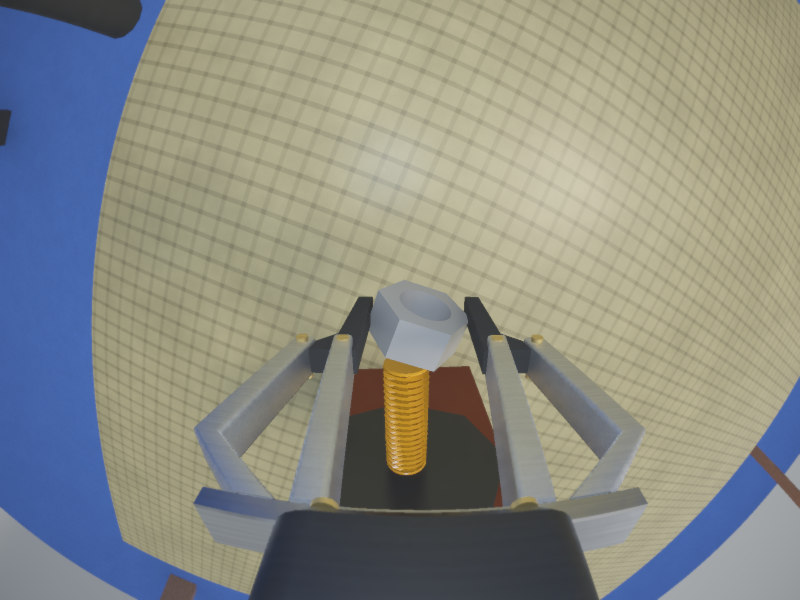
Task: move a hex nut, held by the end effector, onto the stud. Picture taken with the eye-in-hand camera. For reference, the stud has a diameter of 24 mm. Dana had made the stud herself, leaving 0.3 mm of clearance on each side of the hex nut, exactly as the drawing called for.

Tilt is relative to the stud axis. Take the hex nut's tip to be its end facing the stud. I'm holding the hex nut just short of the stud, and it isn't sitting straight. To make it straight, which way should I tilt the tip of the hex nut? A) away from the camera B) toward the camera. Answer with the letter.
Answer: B

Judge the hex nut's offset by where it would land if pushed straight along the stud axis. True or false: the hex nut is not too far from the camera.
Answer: True

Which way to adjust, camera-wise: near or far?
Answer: Far.

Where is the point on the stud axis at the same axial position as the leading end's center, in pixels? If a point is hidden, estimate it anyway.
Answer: (406, 337)

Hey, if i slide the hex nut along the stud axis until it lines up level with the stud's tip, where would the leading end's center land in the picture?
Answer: (410, 366)

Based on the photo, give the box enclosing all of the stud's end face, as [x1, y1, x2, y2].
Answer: [384, 352, 427, 373]

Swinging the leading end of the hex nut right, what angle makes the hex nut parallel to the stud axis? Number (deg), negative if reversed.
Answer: 18.7

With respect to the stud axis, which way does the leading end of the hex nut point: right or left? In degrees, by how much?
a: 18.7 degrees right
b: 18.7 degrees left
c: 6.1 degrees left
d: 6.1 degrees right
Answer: b

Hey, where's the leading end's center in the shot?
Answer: (411, 340)

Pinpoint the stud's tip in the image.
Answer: (406, 362)

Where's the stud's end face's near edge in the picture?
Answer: (406, 373)

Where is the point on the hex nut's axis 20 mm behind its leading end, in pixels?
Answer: (425, 305)

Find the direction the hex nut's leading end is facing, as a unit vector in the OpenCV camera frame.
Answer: [-0.31, 0.84, 0.45]

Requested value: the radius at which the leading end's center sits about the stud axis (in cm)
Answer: 0.5 cm
